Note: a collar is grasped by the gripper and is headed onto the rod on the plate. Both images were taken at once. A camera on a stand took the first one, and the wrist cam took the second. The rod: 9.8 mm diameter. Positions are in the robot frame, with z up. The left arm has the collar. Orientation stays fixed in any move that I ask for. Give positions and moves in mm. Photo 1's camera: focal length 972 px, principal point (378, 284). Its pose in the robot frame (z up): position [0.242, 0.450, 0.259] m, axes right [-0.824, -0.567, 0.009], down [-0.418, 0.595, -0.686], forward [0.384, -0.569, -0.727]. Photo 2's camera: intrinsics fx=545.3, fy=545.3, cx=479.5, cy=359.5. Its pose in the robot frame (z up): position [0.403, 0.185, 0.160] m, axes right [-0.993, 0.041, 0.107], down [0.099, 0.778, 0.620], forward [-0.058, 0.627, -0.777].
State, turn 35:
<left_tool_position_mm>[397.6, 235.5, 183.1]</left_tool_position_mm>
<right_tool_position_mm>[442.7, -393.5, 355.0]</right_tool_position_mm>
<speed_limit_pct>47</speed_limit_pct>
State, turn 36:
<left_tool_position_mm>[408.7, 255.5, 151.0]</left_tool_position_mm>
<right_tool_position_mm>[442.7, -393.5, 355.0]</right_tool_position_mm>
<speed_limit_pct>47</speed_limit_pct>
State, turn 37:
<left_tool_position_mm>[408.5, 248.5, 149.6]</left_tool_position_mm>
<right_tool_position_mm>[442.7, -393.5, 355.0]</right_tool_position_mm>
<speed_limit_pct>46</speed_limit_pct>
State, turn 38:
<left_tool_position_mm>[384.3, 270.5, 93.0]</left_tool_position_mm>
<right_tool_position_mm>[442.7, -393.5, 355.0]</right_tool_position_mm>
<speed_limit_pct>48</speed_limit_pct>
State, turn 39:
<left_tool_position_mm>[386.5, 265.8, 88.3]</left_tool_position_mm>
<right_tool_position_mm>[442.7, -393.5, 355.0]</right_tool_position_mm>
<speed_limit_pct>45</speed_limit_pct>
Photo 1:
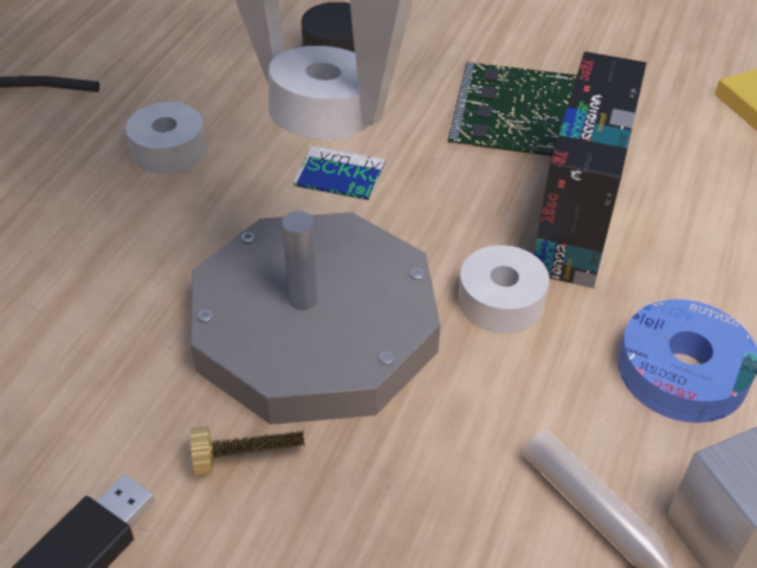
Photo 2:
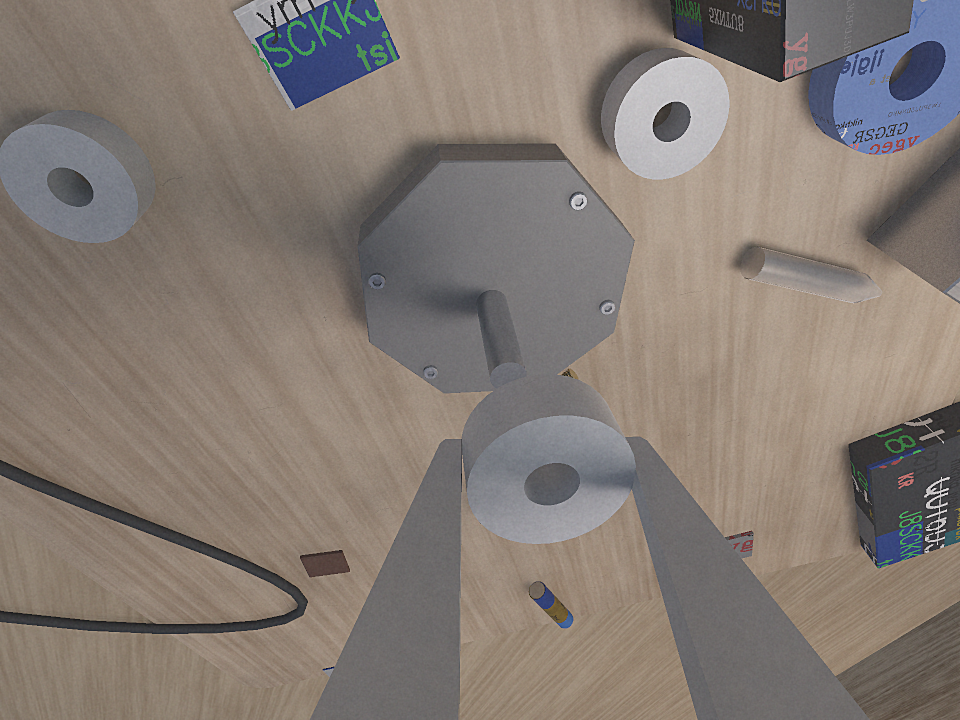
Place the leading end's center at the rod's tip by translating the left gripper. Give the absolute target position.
[387.4, 278.7, 53.8]

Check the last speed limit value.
45%
